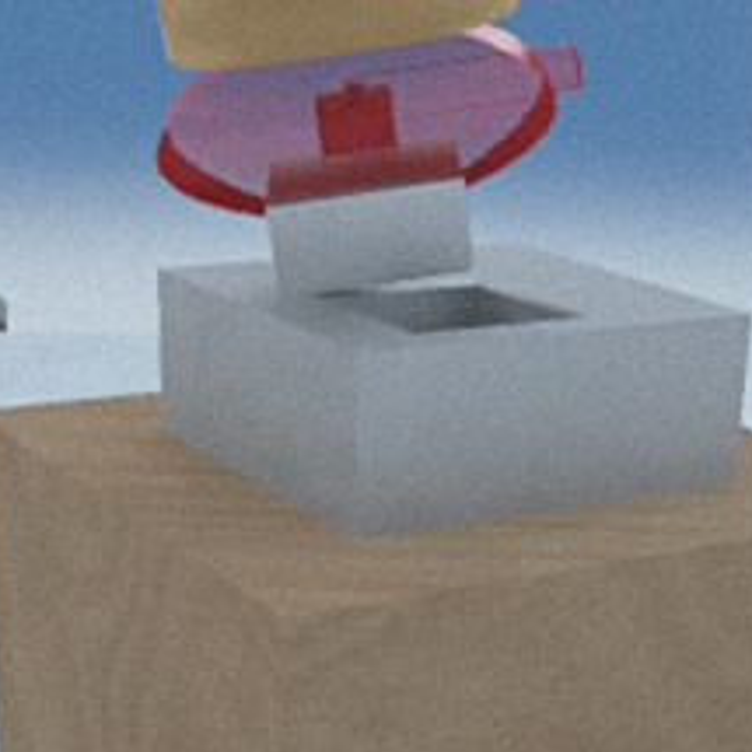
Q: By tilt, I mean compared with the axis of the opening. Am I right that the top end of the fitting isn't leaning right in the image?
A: Yes
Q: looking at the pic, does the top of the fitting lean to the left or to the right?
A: left
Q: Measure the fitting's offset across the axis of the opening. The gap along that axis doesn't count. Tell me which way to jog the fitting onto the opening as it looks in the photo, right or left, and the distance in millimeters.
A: Right, 8 millimeters
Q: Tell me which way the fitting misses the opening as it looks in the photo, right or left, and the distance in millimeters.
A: Left, 8 millimeters
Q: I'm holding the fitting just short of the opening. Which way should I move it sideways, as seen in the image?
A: Right.
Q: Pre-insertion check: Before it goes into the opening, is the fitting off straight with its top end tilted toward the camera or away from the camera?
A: Its top end is tilted 6° toward the camera.
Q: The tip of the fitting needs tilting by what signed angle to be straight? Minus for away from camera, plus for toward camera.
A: +6°
